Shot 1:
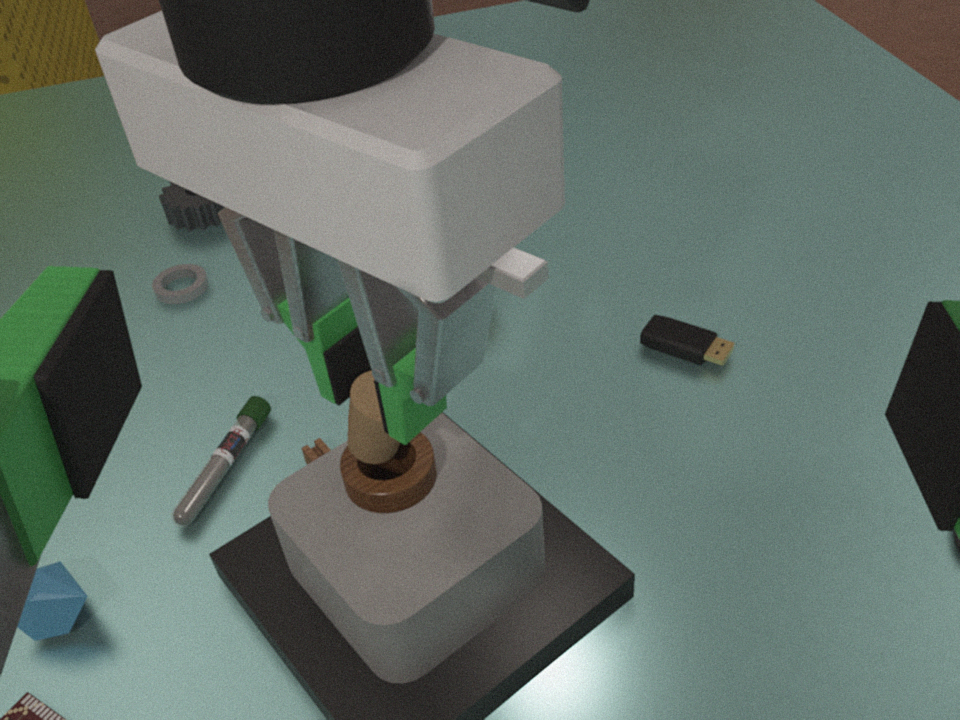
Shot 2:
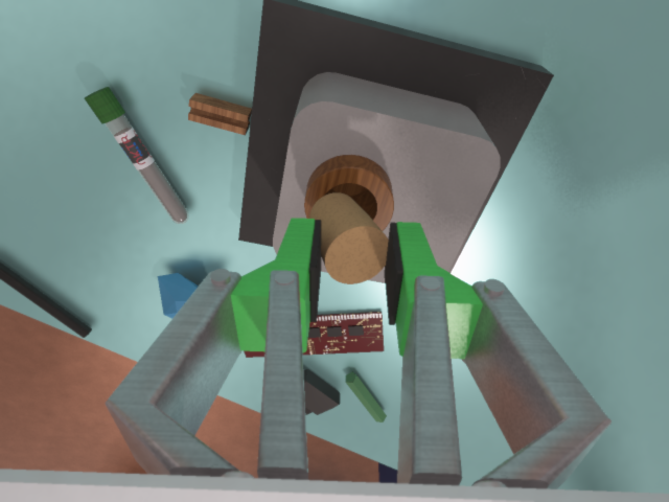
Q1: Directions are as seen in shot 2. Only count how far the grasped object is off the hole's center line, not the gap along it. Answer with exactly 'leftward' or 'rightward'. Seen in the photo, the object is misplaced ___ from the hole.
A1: leftward
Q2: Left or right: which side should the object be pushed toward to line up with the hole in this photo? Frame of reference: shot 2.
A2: right
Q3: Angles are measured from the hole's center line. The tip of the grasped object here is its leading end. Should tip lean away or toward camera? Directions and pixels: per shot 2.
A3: toward
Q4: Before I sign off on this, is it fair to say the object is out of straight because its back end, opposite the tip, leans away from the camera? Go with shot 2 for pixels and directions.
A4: No
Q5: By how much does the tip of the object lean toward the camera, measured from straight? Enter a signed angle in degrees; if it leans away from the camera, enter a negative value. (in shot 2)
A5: -4.6°
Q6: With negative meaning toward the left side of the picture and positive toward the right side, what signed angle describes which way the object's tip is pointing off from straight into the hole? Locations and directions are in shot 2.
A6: -17.8°
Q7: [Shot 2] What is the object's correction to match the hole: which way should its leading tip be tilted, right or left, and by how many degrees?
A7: Right, 17.8 degrees
